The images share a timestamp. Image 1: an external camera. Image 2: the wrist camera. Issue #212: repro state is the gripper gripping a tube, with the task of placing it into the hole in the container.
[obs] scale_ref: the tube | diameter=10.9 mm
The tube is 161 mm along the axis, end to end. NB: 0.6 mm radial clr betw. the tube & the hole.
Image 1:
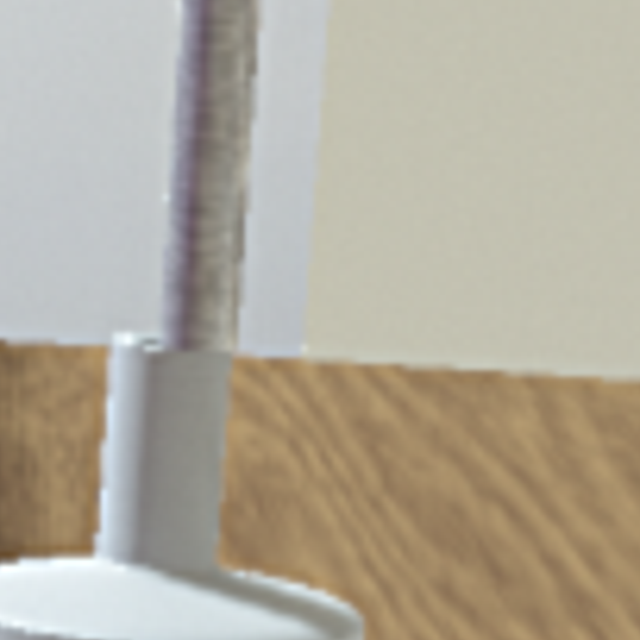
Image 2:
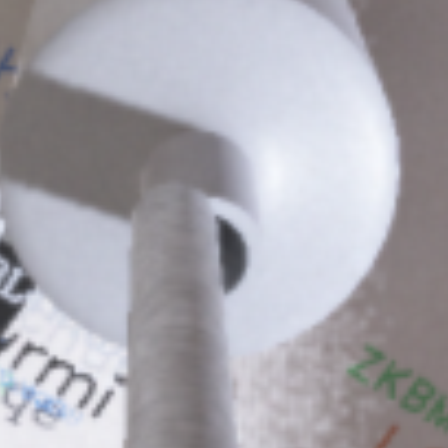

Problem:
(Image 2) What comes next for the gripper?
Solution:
Shift the tube 3 mm to the right and 5 mm away from the viewer. Then slide it straight in.
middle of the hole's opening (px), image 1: (172, 341)
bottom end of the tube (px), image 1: (197, 345)
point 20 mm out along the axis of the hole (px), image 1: (182, 199)
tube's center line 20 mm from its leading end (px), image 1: (207, 202)
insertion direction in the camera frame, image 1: [-0.05, 0.99, 0.14]
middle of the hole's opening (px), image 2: (201, 258)
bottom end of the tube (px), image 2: (173, 223)
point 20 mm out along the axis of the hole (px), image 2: (204, 312)
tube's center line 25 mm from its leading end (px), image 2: (175, 285)
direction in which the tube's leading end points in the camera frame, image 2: [-0.04, -0.26, 0.96]
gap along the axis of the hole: 0 mm
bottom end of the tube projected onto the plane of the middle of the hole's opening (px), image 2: (173, 222)
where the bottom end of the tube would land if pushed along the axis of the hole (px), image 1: (197, 347)
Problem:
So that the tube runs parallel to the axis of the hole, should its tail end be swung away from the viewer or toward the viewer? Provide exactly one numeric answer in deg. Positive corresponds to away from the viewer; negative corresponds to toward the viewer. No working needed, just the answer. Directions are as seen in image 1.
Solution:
+1
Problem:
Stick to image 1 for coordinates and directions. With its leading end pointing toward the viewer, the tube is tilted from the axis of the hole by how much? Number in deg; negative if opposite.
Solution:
-1
